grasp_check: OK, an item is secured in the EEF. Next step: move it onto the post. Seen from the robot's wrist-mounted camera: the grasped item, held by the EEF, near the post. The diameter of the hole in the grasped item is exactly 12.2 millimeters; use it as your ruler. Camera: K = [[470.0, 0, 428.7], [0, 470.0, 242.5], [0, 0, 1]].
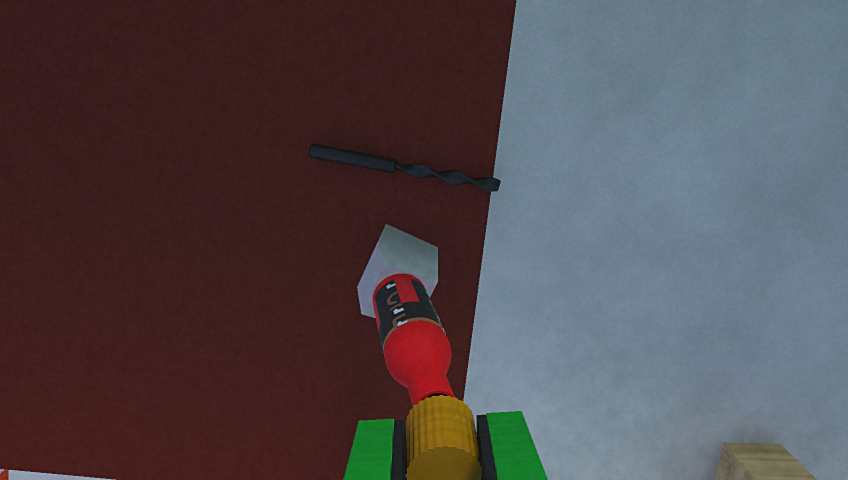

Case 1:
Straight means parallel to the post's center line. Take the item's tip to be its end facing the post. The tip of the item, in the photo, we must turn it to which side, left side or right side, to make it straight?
left

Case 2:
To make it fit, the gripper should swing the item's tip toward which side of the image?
Left

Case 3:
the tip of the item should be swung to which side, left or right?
left
